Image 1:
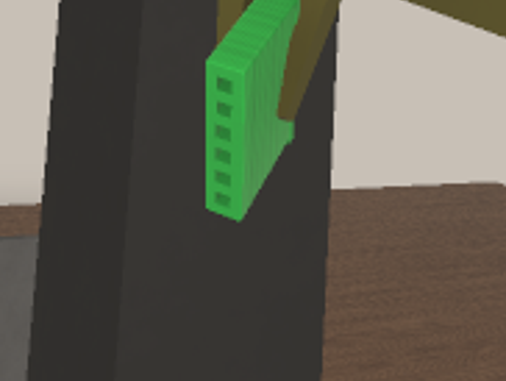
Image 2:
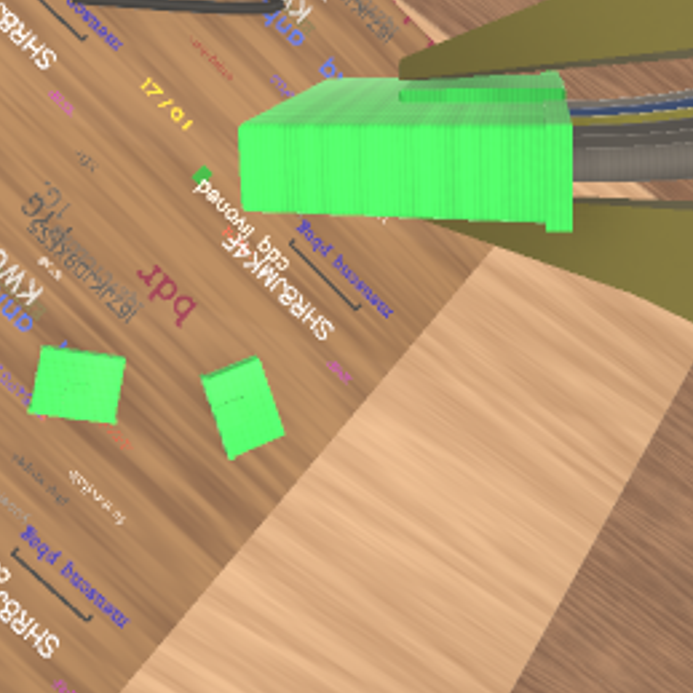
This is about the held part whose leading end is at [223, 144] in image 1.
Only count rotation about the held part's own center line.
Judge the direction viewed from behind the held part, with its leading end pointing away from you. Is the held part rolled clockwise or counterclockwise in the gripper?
Counterclockwise
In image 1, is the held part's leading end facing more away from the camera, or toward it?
Toward
